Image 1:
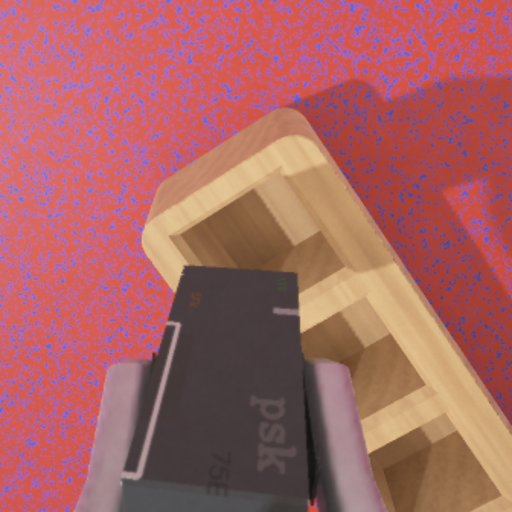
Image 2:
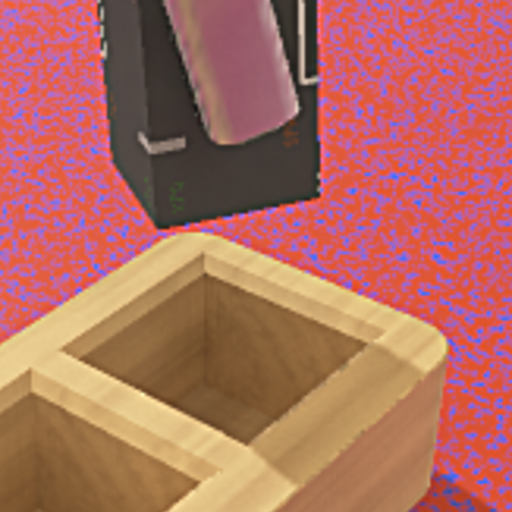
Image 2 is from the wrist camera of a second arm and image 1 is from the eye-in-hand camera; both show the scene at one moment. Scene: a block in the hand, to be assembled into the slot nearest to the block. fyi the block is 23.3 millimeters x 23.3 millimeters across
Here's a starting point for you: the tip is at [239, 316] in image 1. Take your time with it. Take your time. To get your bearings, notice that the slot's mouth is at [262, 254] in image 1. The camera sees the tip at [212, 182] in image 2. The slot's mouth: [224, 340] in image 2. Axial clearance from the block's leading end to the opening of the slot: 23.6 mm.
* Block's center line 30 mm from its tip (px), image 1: [225, 451]
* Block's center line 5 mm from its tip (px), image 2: [210, 149]
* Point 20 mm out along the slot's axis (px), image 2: [228, 224]
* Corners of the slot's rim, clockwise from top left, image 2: [77, 348], [205, 261], [370, 332], [246, 434]
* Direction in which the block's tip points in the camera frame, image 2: [0.09, 0.87, 0.49]
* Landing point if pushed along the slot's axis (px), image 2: [208, 318]
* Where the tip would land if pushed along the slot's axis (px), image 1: [238, 256]
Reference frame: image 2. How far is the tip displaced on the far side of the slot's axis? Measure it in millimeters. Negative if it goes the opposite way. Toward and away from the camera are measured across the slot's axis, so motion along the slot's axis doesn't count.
5.6
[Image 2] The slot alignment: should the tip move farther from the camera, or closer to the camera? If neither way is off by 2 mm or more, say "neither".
Closer
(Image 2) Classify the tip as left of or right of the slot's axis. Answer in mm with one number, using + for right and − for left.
-2.5
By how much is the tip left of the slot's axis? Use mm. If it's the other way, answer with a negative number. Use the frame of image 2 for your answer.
2.5
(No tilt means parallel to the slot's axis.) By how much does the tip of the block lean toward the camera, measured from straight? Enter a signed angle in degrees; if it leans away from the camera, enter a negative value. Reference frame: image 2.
3.5°
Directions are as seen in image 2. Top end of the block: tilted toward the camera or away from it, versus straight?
Away
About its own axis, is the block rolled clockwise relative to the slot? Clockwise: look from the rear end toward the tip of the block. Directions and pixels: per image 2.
Yes
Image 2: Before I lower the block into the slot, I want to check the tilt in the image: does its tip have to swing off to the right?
No
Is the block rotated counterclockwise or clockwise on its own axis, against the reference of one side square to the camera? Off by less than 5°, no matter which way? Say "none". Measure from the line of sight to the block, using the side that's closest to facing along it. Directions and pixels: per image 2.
Counterclockwise
